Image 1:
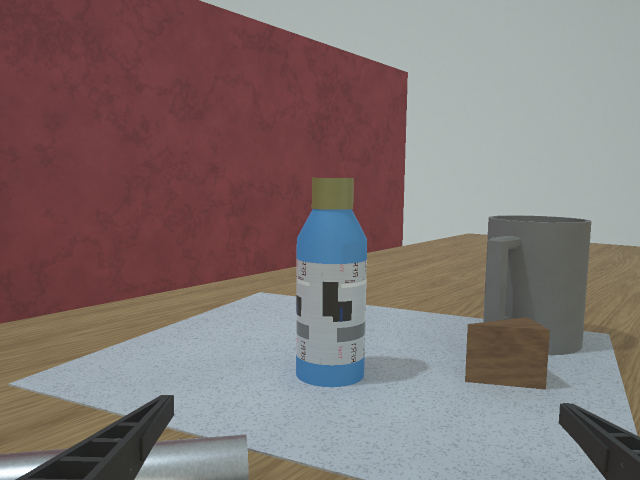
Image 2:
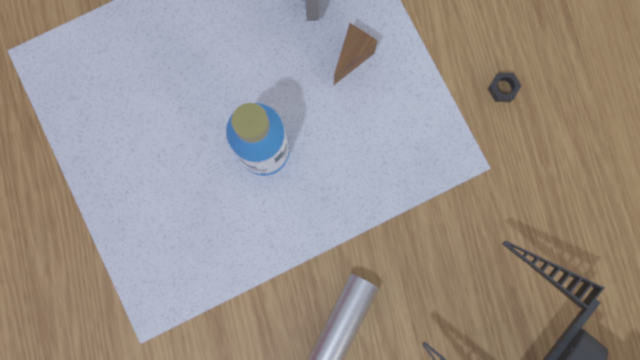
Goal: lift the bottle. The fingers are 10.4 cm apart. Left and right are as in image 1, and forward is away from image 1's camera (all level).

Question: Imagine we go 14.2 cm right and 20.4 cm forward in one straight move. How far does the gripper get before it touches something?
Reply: All the way
